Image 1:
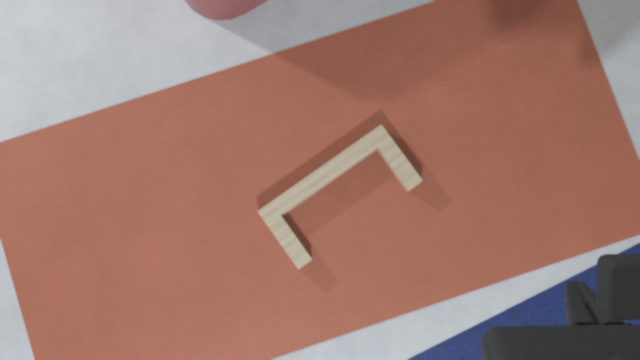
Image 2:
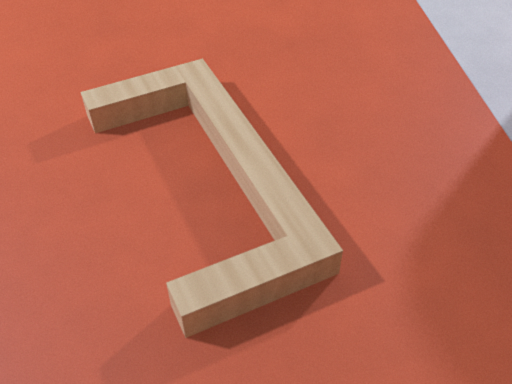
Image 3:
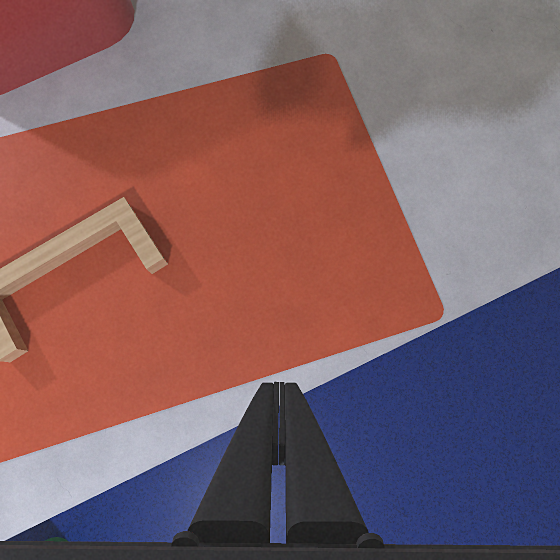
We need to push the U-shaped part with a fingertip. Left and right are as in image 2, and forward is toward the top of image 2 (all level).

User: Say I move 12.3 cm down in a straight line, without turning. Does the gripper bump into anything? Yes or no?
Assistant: No
